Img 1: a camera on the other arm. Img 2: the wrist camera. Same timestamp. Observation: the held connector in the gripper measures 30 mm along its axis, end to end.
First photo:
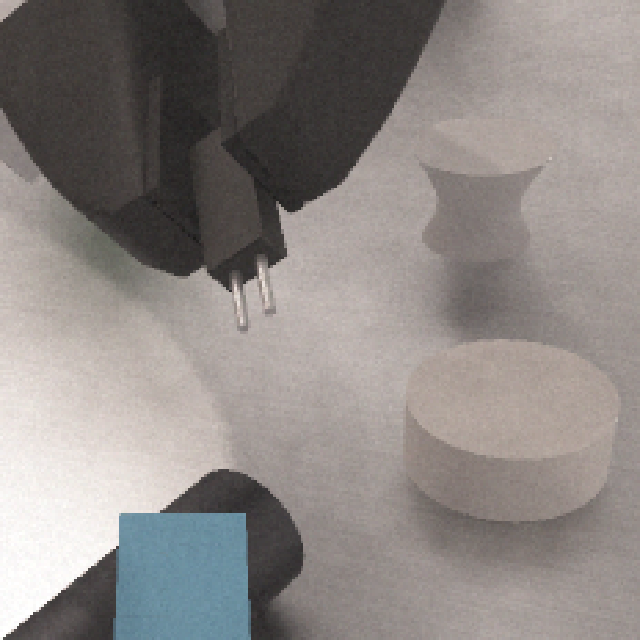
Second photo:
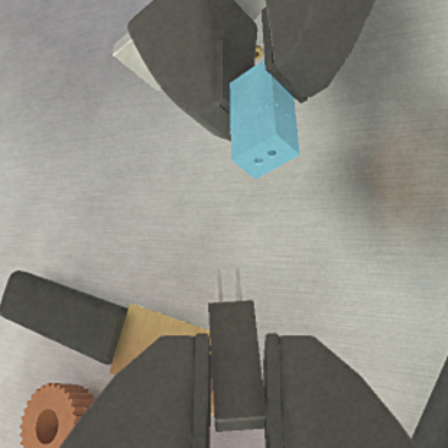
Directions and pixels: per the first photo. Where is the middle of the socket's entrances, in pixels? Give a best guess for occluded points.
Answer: [182, 537]

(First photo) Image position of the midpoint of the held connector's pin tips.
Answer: [256, 320]

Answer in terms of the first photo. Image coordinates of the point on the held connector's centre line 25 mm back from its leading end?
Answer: [229, 165]

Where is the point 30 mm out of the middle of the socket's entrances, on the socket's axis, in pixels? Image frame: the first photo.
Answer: [182, 310]

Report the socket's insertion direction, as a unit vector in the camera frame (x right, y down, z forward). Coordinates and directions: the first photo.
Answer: [0.00, 0.80, -0.60]

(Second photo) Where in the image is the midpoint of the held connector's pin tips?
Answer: [227, 270]

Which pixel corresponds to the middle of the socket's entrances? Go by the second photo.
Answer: [265, 157]

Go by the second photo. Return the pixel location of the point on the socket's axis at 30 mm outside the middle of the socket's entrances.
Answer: [273, 282]

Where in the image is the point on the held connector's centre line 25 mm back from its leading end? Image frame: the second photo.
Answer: [238, 396]

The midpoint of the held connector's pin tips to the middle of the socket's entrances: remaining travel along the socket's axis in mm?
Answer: 25.6 mm

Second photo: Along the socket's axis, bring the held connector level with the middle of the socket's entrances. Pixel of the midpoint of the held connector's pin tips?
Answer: [226, 167]

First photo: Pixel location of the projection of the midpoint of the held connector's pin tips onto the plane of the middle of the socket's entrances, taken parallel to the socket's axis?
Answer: [267, 519]

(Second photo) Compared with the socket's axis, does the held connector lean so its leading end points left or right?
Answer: left

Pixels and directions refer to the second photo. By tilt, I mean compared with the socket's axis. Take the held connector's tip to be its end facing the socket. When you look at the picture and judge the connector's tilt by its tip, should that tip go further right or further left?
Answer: The tip should go further right.

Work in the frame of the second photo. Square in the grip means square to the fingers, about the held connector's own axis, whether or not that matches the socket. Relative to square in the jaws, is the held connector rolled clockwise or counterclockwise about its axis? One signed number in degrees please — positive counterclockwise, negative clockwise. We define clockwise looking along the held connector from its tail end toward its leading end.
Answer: 0

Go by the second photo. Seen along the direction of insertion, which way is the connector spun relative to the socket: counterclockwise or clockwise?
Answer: It's spun clockwise.

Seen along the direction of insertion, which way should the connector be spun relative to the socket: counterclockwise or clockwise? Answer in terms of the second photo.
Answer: It should be spun counterclockwise.

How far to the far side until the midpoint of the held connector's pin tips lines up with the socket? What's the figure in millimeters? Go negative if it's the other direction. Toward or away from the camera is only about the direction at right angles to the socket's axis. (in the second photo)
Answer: -2.5

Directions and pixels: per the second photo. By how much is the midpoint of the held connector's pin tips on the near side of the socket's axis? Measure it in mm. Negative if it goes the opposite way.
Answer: -2.5

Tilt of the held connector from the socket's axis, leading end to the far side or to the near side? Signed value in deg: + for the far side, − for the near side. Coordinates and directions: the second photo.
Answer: 4

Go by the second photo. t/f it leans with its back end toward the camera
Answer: true

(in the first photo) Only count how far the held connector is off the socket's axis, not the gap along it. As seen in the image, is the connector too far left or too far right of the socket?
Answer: Too far right
